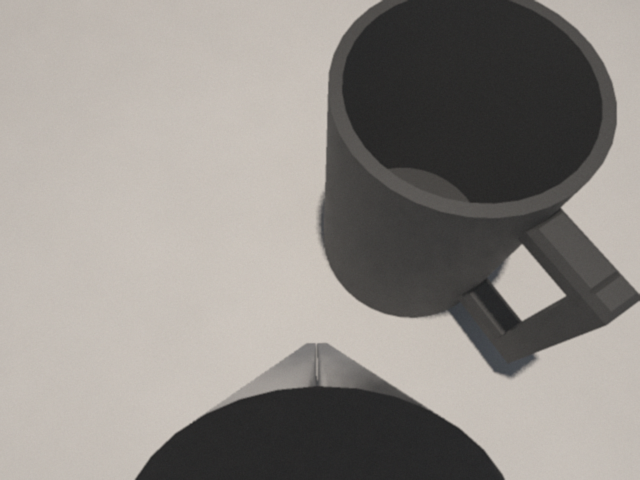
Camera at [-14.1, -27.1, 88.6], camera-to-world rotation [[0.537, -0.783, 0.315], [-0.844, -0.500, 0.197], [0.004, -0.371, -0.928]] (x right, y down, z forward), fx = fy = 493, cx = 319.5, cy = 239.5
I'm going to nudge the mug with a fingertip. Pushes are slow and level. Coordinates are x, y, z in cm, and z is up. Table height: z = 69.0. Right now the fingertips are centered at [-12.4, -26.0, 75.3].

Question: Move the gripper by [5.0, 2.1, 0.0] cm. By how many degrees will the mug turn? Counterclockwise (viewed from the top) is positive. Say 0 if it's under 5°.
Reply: -17
